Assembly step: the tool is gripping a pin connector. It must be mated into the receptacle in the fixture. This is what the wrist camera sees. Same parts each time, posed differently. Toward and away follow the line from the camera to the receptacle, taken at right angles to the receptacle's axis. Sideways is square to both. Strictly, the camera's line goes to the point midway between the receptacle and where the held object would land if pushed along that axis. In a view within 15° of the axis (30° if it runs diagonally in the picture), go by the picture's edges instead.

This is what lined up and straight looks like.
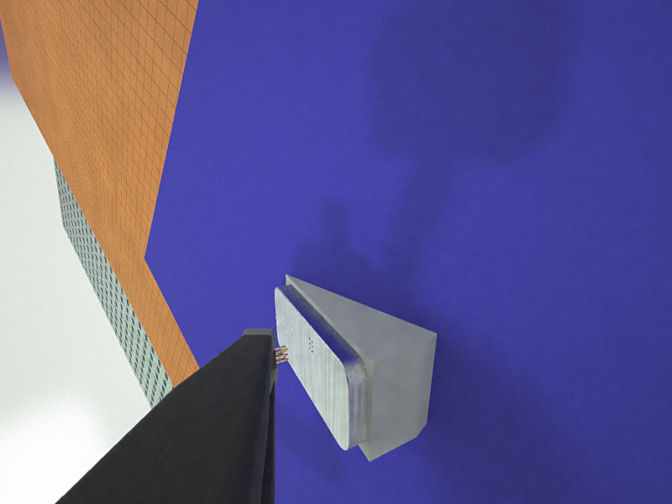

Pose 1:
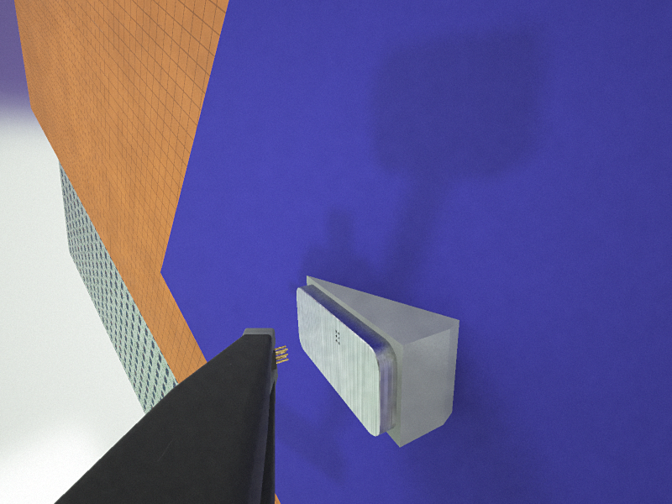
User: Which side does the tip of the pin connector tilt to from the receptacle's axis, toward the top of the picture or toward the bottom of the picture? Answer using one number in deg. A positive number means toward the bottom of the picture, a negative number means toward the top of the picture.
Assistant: 0

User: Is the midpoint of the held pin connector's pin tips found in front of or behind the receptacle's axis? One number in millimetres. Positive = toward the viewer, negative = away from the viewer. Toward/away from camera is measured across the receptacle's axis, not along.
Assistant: 0.0

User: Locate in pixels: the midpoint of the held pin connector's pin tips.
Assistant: (286, 352)

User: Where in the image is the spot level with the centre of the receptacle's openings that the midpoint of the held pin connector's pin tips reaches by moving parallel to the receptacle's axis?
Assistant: (337, 337)

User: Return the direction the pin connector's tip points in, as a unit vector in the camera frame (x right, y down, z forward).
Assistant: [0.88, -0.14, 0.45]

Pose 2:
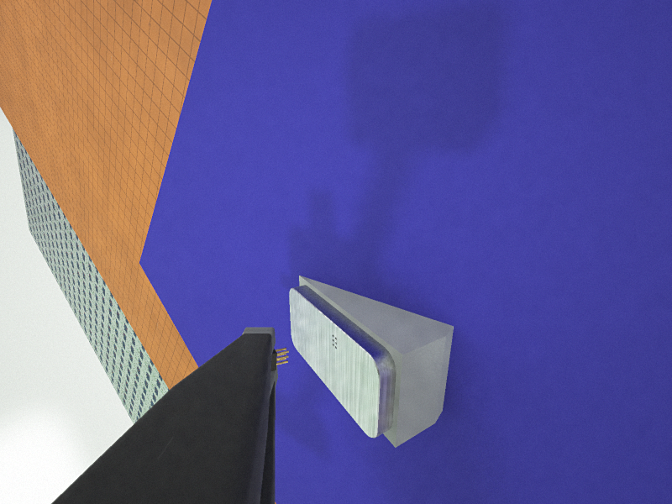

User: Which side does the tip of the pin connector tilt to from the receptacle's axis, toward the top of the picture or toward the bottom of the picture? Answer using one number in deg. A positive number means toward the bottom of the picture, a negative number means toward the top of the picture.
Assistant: 6

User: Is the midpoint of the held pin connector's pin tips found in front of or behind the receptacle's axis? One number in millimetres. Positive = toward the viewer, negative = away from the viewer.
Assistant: 1.1

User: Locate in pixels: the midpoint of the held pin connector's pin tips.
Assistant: (286, 354)

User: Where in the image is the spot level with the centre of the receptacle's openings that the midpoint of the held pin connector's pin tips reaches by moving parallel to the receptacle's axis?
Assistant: (334, 338)

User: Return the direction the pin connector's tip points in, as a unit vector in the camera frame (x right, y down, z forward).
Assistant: [0.86, -0.05, 0.50]

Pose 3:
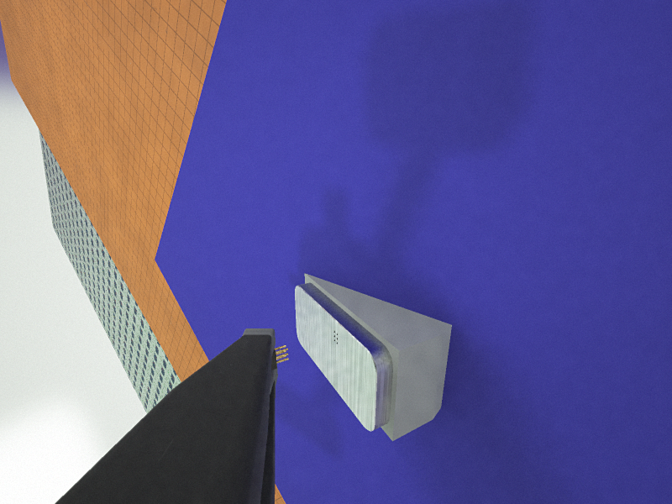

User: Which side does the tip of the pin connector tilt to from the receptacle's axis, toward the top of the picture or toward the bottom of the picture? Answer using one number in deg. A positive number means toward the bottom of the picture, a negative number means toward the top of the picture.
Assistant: 0

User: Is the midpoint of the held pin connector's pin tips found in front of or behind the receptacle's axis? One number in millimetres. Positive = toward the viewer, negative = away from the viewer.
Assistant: 7.1

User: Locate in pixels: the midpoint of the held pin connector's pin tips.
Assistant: (286, 352)

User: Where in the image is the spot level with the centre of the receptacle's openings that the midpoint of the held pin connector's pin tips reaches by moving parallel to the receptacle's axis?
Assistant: (341, 335)

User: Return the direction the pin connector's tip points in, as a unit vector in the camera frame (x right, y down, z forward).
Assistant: [0.87, -0.16, 0.46]
